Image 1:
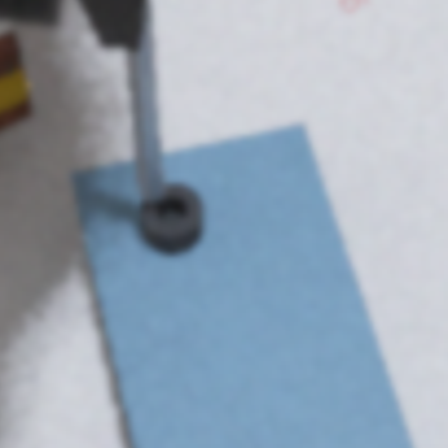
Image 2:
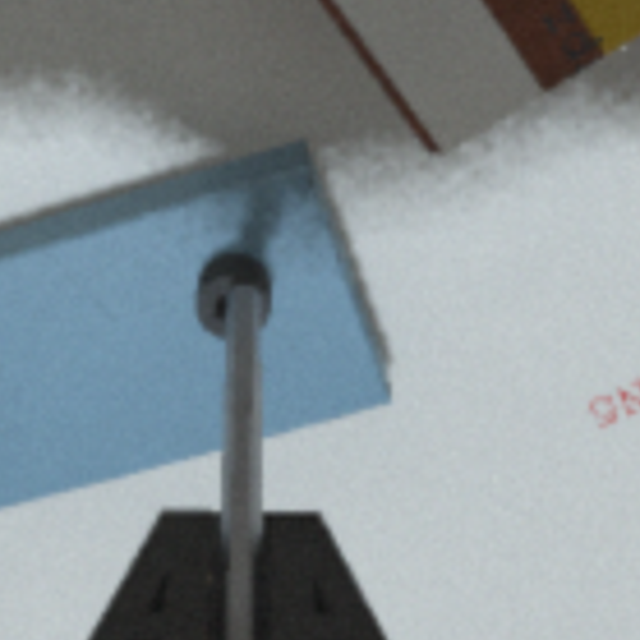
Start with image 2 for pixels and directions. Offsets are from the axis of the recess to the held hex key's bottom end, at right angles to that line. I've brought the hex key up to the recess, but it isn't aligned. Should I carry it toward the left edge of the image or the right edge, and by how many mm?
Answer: The left edge, 1.2 mm
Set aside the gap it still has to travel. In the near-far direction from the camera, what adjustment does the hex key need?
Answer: Move it farther from the camera.
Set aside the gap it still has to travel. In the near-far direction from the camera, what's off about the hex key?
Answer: It's too near the camera.
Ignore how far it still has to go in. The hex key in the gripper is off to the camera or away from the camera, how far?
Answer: To the camera, 2.8 mm.
